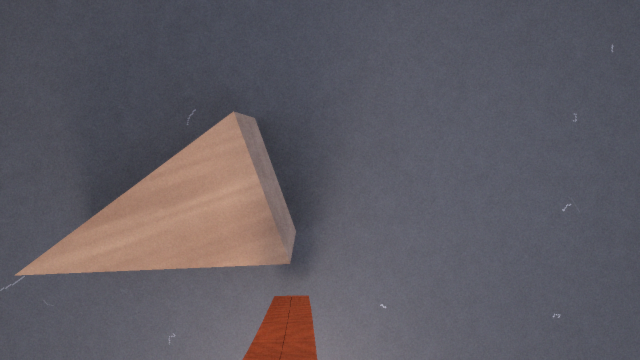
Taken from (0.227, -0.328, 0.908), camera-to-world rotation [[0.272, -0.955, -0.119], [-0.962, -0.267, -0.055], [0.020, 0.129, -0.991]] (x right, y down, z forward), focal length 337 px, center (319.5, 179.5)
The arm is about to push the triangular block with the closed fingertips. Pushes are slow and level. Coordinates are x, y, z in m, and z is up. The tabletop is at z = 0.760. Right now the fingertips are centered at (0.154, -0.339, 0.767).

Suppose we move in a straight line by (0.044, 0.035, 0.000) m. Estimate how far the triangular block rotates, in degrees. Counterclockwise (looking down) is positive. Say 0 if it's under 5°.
31
